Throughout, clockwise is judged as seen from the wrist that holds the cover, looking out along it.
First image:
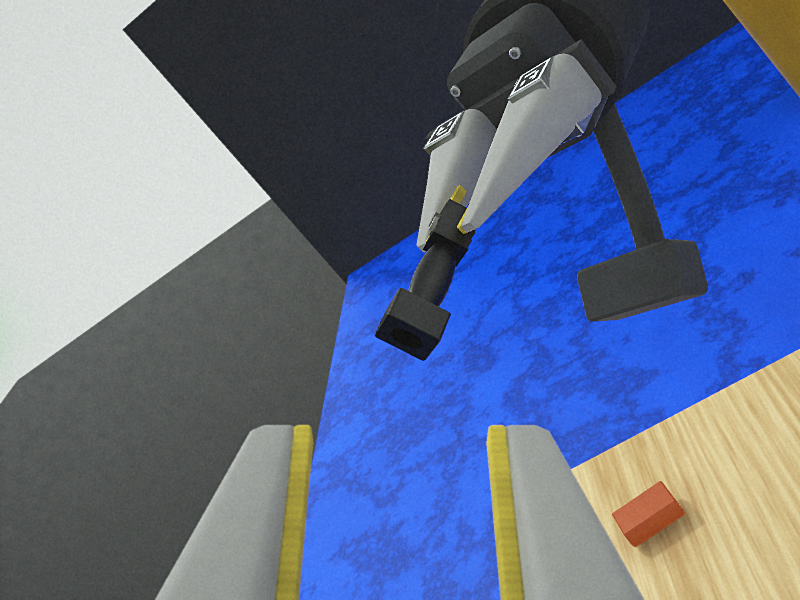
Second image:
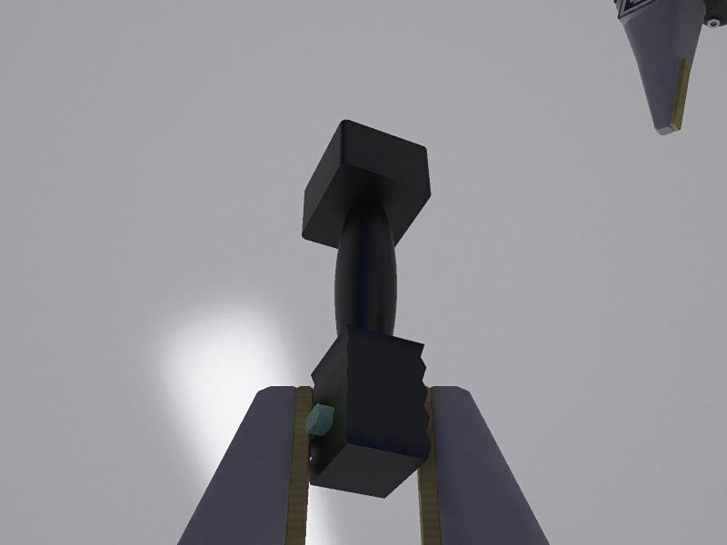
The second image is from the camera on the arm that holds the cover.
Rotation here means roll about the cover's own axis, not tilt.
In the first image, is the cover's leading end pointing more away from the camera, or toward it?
Toward

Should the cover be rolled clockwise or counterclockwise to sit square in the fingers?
Counterclockwise

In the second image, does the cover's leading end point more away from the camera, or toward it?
Away

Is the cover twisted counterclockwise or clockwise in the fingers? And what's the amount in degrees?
24.0° clockwise
